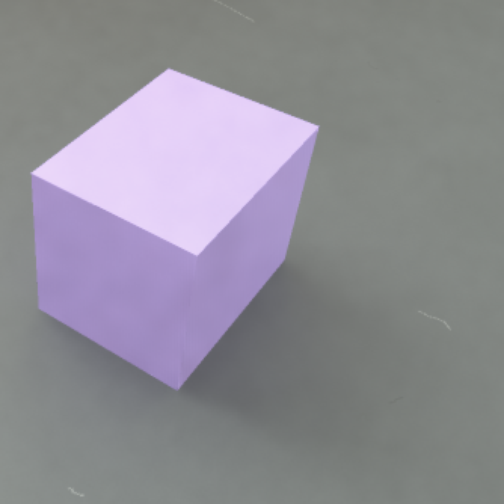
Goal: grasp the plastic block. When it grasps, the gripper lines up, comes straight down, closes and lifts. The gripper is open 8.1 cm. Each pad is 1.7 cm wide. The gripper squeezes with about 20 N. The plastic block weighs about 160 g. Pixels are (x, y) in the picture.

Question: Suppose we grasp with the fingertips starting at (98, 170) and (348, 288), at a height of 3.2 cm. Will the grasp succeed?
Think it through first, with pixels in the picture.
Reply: Way in: clear.
The fingers overlap it by 2.1 cm from their tips.
Width at the pads: 4.9 cm
Once gripped, the pads press on it head-on.
Weight: about 160 g
Center of mass: (172, 221), 0.1 cm horizontally from the middle of where it's gripped
The pads can hold that.
Answer: Yes.
